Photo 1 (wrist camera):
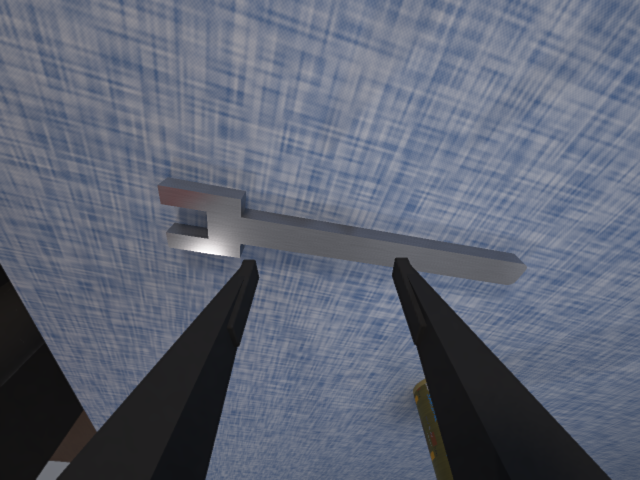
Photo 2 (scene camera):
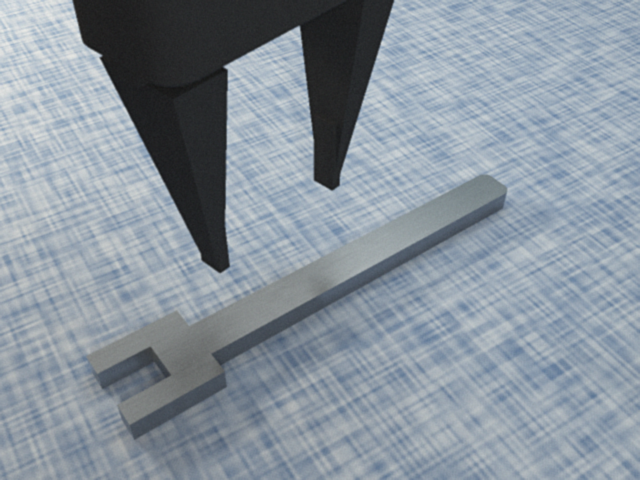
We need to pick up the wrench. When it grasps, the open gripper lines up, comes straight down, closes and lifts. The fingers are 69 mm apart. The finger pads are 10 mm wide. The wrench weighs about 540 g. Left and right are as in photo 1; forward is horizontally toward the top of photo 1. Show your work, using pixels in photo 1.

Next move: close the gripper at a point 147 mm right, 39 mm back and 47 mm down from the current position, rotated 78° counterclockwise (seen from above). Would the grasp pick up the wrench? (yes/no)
Open fingertips: (494, 298) and (553, 228)
Their height above the table: 4 mm
Way in: clear.
The fingers overlap it by 8 mm from their tips.
They meet a corner or a slope.
That's too steep for friction to hold.
Answer: no
